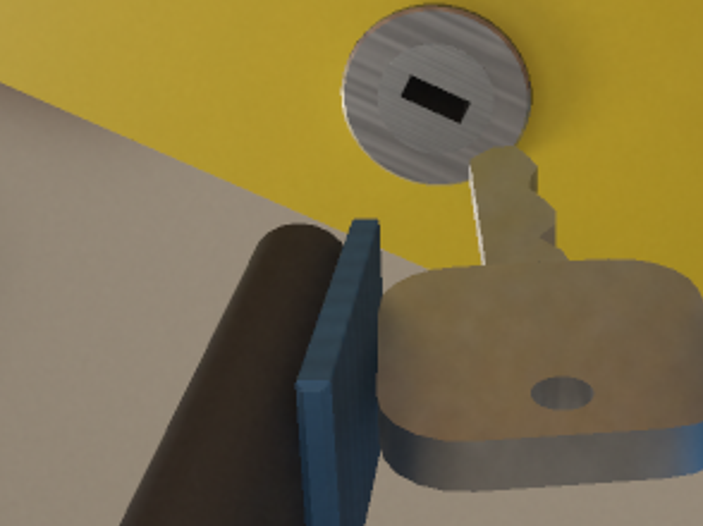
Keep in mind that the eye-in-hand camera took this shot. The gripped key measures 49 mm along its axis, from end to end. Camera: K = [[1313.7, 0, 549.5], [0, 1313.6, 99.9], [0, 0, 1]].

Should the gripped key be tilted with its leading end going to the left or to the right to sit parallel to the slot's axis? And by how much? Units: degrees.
7° right
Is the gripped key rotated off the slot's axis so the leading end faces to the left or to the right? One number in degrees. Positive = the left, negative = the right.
7
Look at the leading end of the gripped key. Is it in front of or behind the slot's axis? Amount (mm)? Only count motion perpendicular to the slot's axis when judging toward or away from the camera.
3.3 mm in front
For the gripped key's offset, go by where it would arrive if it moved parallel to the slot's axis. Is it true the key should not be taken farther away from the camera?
No
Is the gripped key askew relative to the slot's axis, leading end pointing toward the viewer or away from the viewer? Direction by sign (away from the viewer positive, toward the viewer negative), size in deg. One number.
2
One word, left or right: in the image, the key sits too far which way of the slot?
right
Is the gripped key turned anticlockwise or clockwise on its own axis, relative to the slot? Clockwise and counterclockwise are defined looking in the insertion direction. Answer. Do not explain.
anticlockwise
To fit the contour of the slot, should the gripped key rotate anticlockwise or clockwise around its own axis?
clockwise
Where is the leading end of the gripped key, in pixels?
[504, 158]
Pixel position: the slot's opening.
[435, 99]
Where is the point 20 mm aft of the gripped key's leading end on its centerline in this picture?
[524, 249]
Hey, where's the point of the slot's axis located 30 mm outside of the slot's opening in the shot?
[402, 210]
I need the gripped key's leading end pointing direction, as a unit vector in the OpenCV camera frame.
[-0.11, -0.33, 0.94]
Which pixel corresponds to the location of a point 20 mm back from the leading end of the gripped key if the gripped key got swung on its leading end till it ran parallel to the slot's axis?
[492, 250]
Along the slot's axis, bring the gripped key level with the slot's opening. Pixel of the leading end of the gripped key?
[514, 87]
